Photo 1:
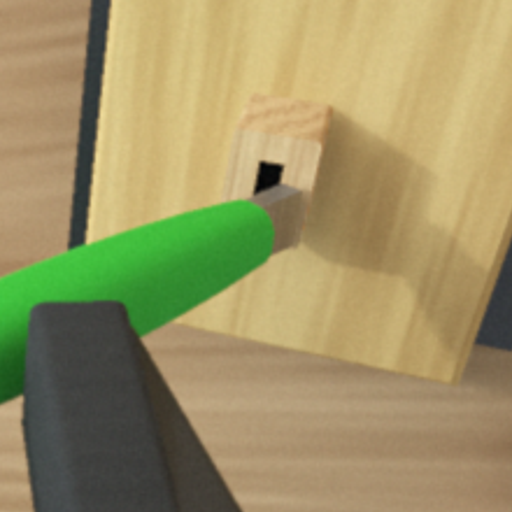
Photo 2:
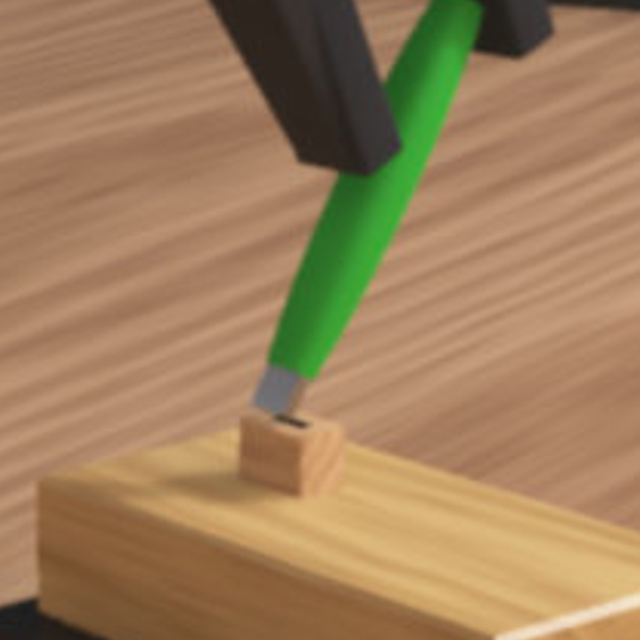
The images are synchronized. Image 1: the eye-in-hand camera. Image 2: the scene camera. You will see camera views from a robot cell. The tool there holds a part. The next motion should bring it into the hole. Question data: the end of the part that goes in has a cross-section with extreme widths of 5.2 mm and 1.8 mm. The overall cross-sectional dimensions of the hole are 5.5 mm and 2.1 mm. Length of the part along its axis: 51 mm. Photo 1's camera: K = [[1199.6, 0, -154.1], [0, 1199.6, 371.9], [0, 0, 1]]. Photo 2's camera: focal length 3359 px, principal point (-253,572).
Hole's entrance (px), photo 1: (266,191)
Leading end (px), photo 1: (289,214)
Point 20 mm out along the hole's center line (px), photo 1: (218,319)
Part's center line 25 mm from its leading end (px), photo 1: (62,314)
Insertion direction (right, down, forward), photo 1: [0.42, -0.58, 0.70]
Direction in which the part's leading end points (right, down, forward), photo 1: [0.84, -0.35, 0.42]
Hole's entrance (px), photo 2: (292,421)
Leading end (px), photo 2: (270,412)
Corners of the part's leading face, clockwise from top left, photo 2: (249,404), (282,415), (291,420), (258,409)
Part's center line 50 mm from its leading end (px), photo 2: (456,8)
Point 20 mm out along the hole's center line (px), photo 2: (294,249)
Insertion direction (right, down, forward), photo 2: [0.04, 0.95, 0.32]
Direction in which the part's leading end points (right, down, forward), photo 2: [-0.41, 0.91, 0.01]
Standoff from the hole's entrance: 1.3 mm
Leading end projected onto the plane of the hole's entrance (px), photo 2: (270,423)
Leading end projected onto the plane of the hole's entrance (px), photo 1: (292,206)
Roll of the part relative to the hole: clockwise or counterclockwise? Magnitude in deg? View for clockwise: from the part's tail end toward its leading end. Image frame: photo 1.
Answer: Counterclockwise, 3.7°
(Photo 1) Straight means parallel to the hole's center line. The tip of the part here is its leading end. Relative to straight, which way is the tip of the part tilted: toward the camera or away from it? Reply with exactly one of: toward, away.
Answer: toward
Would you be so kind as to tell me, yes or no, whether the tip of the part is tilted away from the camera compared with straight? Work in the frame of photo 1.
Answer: No
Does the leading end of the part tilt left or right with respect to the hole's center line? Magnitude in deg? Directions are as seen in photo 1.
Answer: Right, 31.8°
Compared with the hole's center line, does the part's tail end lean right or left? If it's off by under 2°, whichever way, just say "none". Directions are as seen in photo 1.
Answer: Left
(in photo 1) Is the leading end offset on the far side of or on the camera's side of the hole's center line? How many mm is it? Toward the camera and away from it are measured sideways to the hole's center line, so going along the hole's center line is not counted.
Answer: Far side, 0.8 mm
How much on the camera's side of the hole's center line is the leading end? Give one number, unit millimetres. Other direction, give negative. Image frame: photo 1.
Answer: -0.8
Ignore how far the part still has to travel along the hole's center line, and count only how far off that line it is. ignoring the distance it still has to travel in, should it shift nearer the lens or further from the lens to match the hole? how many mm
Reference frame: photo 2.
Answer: further from the lens, 0.8 mm
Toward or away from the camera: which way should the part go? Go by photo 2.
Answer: Away from the camera
